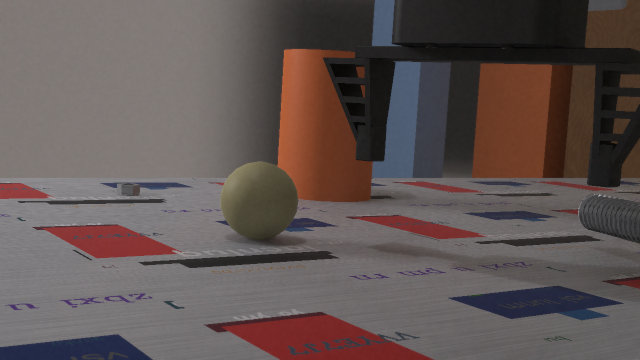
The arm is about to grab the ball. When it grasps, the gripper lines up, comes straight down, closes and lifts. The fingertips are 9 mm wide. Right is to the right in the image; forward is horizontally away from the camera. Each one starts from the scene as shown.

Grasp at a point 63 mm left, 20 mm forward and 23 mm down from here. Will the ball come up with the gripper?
No

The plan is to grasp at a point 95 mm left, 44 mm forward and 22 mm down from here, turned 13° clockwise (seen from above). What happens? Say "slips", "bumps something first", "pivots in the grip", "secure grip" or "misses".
secure grip

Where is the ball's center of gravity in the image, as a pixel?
(259, 200)

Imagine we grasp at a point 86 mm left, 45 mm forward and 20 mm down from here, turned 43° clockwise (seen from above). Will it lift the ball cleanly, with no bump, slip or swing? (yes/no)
yes

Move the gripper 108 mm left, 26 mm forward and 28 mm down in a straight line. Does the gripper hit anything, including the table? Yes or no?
Yes

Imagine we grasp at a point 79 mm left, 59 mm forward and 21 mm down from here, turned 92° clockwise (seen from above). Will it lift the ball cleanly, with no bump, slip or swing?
Yes

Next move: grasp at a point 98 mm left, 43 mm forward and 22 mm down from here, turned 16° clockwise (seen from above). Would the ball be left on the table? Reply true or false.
false

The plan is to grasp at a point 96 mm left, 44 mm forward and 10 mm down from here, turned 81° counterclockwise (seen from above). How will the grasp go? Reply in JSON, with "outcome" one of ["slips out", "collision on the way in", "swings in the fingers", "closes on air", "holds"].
{"outcome": "slips out"}

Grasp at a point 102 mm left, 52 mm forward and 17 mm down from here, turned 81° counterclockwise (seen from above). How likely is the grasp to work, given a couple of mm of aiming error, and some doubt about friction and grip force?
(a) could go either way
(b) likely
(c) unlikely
a

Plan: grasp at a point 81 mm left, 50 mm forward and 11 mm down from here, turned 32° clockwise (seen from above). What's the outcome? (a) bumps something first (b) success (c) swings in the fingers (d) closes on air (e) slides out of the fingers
e

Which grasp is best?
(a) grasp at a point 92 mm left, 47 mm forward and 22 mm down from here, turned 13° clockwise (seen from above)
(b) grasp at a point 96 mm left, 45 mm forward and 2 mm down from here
(a)
